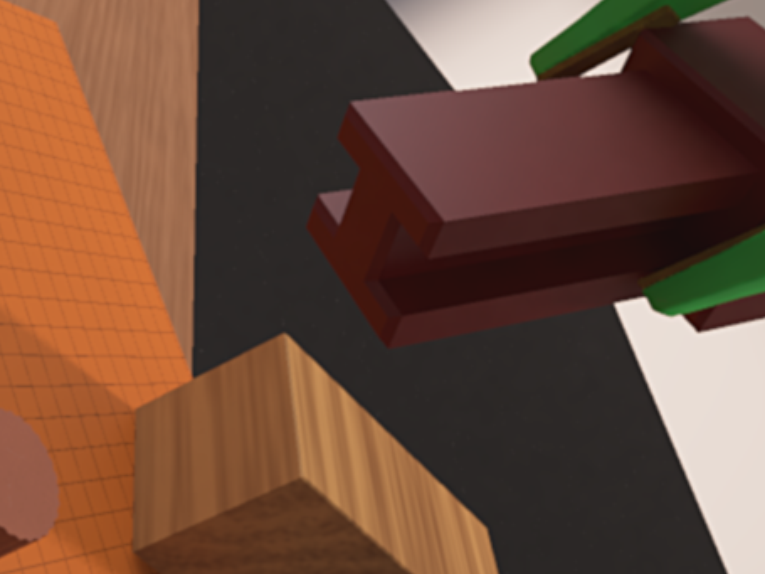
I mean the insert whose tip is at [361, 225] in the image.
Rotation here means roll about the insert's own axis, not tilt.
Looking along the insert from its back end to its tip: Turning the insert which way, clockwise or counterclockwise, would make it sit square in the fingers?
Counterclockwise
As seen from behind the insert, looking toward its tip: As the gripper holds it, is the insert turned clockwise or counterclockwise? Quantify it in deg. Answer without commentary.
Clockwise, 18°
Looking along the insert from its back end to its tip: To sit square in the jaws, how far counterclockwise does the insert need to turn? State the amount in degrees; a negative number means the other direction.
+18
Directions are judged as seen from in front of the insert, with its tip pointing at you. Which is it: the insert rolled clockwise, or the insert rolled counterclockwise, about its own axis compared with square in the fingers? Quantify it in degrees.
Counterclockwise, 18°
